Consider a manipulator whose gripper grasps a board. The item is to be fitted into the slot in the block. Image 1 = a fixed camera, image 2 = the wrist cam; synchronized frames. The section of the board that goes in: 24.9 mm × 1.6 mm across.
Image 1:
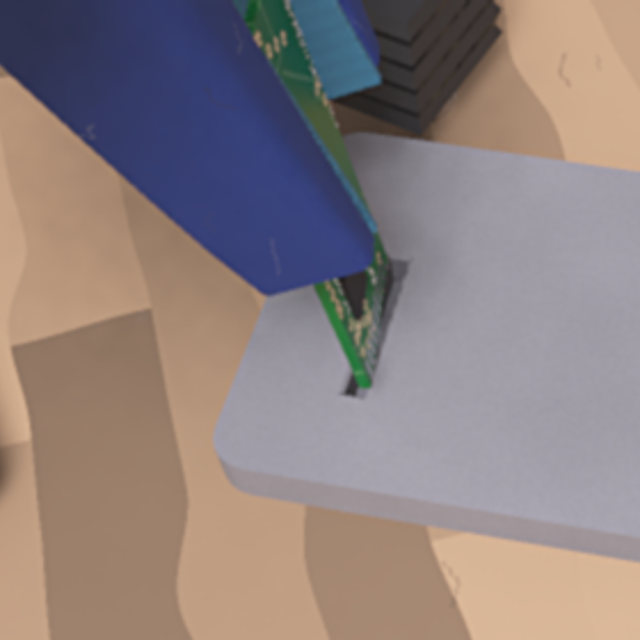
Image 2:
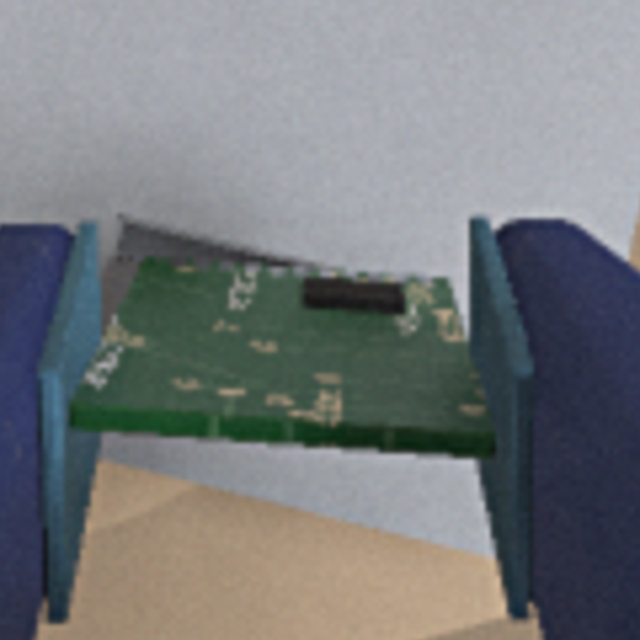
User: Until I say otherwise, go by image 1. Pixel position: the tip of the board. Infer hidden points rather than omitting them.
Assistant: (375, 322)

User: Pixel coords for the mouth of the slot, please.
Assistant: (377, 323)

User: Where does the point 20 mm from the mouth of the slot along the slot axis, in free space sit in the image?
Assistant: (359, 232)

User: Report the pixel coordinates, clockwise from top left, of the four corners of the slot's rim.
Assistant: (390, 256), (409, 258), (363, 395), (343, 392)

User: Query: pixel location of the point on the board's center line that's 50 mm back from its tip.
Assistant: (259, 46)

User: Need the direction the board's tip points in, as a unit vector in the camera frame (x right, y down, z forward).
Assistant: [0.16, 0.53, 0.83]

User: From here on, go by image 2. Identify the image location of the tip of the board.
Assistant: (295, 276)

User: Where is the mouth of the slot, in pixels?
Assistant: (270, 277)

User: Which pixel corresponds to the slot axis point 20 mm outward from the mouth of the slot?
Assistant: (273, 282)

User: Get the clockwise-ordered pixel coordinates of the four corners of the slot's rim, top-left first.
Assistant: (122, 221), (428, 297), (419, 333), (113, 256)

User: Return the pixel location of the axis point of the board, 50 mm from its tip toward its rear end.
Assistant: (282, 418)

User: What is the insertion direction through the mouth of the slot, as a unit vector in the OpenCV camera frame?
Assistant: [0.00, 0.11, 0.99]

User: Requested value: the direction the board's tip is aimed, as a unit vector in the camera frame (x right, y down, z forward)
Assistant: [0.04, -0.04, 1.00]

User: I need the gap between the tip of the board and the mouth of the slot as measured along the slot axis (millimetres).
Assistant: 2.9 mm

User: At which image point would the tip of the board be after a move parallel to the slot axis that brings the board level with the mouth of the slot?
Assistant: (295, 275)

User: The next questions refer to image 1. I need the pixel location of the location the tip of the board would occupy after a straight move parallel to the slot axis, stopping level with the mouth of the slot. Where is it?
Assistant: (377, 334)

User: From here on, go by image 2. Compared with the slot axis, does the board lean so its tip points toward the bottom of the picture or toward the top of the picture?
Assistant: Up

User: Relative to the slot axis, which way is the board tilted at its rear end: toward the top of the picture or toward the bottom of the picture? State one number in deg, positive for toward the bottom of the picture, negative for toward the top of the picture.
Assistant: 9

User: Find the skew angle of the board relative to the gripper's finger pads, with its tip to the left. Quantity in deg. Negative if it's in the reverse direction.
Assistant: -1

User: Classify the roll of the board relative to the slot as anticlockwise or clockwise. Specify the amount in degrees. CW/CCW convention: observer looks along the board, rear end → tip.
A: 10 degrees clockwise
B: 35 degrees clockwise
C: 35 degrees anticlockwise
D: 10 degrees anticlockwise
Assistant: D

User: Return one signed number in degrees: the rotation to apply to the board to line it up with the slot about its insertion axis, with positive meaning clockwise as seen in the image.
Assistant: 10

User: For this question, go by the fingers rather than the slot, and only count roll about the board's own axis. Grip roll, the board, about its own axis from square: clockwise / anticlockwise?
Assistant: Clockwise

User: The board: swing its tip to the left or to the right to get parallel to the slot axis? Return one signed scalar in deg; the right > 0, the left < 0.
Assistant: -2

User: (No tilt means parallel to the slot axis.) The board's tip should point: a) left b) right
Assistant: a

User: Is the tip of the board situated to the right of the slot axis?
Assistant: Yes
